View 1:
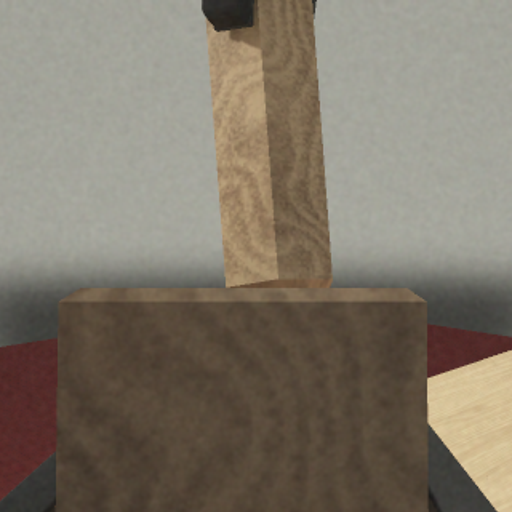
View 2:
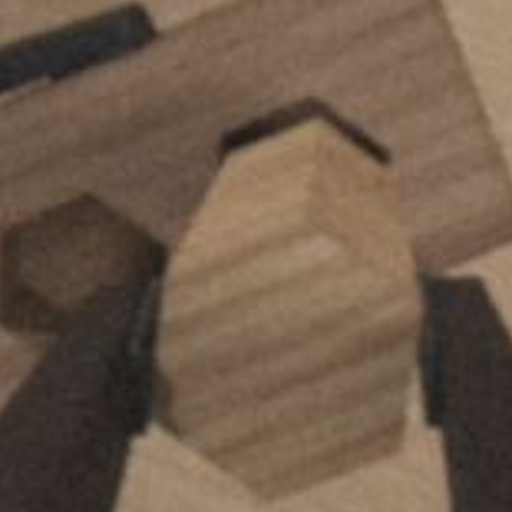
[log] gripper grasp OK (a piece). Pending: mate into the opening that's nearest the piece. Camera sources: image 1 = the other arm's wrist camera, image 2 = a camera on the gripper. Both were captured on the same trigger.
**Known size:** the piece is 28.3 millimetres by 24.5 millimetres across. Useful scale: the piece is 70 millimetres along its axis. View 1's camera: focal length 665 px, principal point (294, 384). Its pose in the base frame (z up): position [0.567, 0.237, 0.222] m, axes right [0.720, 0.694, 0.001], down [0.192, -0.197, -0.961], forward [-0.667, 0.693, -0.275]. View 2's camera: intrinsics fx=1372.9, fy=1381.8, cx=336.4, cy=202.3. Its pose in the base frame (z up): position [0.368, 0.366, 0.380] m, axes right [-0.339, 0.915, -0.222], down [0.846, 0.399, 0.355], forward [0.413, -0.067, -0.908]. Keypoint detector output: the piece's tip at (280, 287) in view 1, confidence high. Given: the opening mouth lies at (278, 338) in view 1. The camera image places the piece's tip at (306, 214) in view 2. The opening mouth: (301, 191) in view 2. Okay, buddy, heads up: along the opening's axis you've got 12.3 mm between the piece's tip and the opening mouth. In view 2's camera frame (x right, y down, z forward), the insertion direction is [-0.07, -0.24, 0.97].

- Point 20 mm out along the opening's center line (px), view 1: (278, 255)
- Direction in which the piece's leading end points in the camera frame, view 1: [0.07, 1.00, 0.01]
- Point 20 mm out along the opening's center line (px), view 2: (307, 225)
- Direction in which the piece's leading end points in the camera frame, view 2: [0.01, -0.20, 0.98]
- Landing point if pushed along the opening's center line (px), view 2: (302, 194)
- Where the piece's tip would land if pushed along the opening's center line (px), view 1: (280, 338)
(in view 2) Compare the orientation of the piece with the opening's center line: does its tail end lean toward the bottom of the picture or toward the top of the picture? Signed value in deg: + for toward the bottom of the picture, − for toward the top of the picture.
-3
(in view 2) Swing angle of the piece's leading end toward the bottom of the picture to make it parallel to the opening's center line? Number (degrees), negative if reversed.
-3
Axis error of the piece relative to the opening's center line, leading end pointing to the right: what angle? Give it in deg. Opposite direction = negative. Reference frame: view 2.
4
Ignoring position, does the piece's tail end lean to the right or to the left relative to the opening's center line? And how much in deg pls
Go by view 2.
Left, 4°
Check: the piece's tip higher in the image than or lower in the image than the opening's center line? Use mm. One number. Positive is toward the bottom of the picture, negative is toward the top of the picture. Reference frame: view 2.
0.5
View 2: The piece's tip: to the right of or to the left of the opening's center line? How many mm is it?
Right, 0.2 mm
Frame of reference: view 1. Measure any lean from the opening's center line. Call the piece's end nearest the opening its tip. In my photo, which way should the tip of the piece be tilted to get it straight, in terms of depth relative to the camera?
Toward the camera
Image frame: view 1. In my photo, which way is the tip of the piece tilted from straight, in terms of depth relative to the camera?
Away from the camera
